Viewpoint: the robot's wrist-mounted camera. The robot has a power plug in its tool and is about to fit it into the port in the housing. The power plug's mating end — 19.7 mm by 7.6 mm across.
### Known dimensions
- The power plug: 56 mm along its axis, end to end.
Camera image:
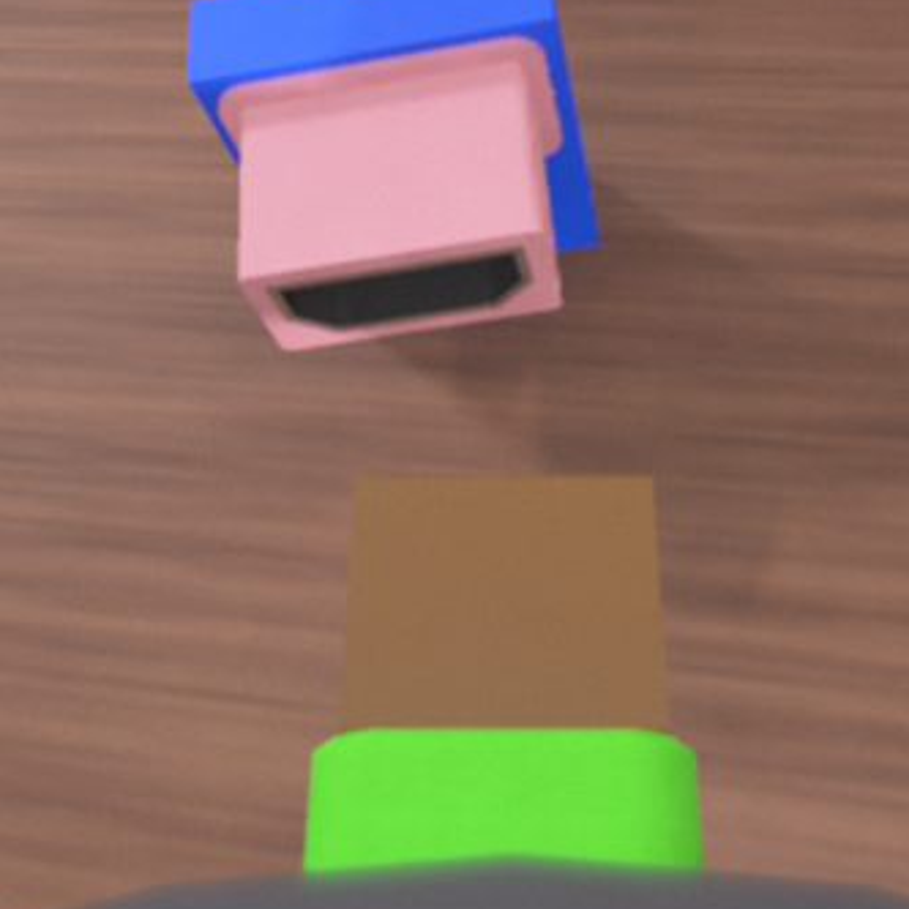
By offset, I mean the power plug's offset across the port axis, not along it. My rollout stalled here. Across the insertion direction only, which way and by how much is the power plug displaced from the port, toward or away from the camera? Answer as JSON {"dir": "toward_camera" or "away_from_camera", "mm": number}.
{"dir": "toward_camera", "mm": 12.9}

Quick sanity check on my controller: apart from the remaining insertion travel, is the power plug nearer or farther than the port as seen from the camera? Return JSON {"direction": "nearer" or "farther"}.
{"direction": "nearer"}

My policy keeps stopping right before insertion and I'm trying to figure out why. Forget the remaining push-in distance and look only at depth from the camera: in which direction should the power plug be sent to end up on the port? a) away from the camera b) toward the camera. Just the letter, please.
a

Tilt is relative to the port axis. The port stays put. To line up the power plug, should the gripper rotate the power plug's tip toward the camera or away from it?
Rotate the tip 3° toward the camera.

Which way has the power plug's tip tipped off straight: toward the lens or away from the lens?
Away from the lens, by 3°.

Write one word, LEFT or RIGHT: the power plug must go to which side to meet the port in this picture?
LEFT

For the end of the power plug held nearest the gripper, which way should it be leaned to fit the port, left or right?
right

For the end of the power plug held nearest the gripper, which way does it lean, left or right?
left

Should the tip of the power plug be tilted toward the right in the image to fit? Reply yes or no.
no

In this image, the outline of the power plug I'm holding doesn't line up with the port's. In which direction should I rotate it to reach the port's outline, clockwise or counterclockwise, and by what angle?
Counterclockwise, 10°.

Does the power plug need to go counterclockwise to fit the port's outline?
Yes

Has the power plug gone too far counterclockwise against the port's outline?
No
